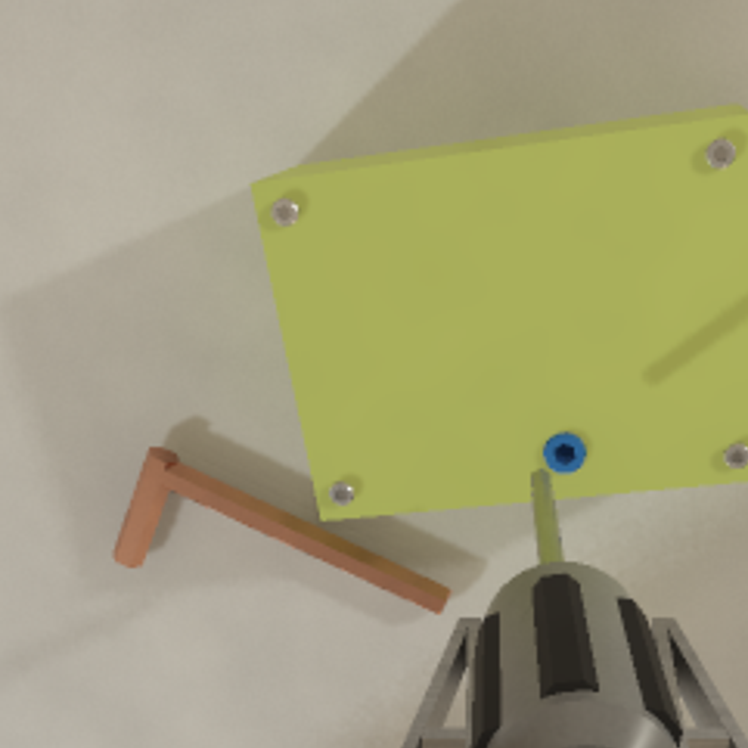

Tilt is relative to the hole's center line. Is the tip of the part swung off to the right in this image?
No.
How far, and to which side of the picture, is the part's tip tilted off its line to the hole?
6° to the left
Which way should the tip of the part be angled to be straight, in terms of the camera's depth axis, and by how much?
Toward the camera, 5°
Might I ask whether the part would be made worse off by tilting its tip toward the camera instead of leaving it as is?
No
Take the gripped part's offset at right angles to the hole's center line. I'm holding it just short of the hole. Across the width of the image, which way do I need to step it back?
To the right.
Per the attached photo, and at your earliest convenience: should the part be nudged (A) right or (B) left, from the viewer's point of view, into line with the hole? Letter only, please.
A
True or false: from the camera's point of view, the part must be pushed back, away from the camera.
False
